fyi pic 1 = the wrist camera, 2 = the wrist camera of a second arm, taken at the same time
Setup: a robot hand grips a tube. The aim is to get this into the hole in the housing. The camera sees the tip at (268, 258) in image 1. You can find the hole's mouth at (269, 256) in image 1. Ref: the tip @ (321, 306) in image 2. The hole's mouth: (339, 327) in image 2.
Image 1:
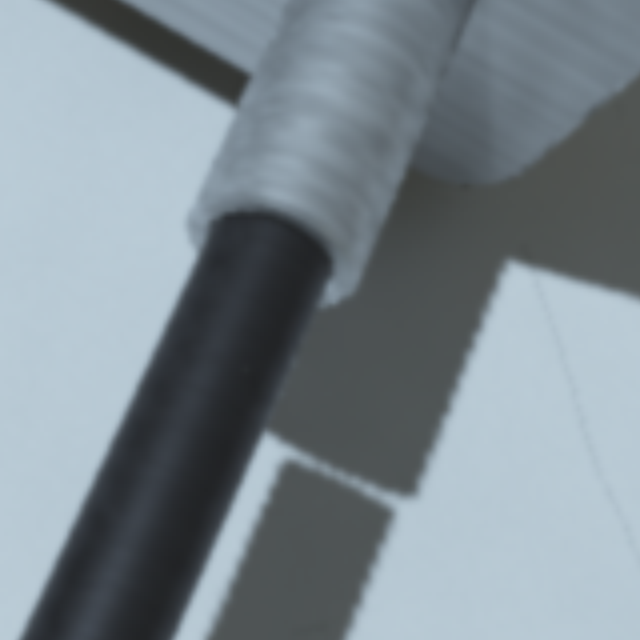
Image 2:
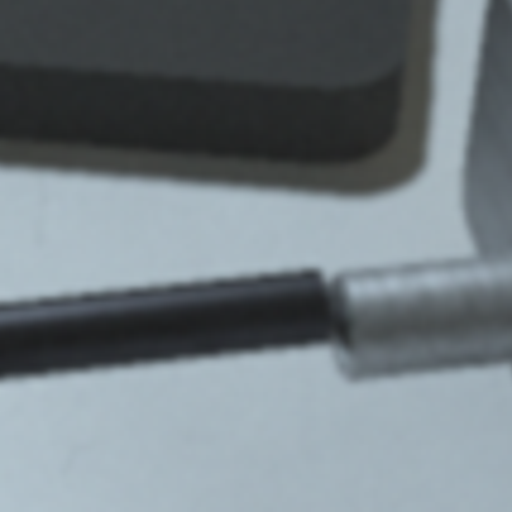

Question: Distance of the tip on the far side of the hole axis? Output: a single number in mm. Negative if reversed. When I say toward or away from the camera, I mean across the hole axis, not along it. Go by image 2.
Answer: -1.4
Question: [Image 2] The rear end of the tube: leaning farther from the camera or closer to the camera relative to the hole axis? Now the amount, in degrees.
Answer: 0 degrees
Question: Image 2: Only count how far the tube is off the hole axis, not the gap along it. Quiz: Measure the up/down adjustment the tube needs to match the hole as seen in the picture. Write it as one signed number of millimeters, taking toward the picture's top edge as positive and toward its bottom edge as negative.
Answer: -2.4 mm
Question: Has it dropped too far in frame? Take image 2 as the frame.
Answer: No
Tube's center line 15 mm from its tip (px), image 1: (181, 452)
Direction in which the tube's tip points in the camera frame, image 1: [0.41, -0.81, 0.42]
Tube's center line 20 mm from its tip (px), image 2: (132, 327)
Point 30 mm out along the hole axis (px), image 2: (56, 360)
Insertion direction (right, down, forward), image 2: [0.99, -0.11, 0.05]
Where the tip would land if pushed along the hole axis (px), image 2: (340, 304)
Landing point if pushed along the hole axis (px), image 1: (279, 234)
